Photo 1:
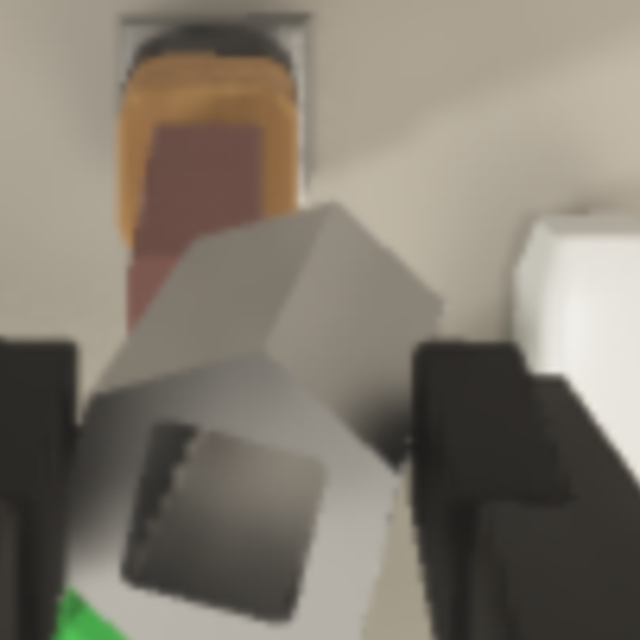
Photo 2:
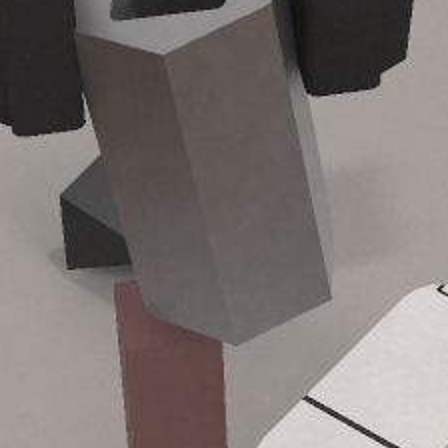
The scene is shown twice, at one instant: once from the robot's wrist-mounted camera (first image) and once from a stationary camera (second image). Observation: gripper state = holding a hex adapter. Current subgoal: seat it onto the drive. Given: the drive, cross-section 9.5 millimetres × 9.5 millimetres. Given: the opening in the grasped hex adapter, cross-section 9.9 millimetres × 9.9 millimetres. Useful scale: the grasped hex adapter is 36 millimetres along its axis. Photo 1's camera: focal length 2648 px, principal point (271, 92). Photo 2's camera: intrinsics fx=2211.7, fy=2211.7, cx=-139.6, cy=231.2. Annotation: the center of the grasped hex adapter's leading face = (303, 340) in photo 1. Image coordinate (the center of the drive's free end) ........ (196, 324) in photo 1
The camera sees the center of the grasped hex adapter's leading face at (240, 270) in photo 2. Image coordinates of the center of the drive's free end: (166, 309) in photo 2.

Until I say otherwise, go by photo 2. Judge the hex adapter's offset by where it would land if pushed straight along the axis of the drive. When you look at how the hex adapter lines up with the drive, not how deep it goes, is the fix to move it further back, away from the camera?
No
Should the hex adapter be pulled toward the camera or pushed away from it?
pulled
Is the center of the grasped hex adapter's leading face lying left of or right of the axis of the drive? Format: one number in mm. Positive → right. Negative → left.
7.3
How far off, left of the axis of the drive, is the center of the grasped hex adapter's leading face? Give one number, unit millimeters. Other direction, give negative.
-7.3
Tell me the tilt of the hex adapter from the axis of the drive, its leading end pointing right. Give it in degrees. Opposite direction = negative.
8
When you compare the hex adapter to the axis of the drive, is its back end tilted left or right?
Left
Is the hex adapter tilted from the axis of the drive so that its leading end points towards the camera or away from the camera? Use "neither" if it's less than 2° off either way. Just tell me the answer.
neither
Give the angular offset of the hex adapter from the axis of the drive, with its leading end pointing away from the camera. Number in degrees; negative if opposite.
1
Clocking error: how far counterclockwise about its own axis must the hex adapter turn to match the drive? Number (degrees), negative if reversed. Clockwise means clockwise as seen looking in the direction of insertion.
12
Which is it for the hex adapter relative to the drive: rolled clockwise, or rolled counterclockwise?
Clockwise
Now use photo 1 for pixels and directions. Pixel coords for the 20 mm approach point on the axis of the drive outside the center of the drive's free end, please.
(189, 413)
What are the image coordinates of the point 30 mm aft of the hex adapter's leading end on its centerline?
(239, 485)
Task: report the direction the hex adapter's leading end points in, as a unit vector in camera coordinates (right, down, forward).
[0.13, -0.18, 0.97]
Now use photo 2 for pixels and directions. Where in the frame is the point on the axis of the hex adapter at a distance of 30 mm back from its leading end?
(183, 33)
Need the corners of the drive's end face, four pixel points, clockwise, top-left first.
(112, 282), (207, 270), (223, 337), (124, 350)
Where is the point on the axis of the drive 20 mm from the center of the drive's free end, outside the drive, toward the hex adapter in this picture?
(156, 156)
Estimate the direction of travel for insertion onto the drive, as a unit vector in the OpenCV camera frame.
[0.14, 0.73, 0.67]
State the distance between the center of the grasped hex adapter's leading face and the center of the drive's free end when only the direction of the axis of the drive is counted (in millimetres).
3.9 mm
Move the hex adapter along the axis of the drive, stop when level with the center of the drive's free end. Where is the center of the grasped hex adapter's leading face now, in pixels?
(241, 299)
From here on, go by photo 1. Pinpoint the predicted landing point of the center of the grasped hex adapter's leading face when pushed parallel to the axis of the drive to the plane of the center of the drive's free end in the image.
(302, 324)
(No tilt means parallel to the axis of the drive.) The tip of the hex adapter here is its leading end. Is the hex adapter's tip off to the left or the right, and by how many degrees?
The right, 8°
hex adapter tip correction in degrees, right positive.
-8
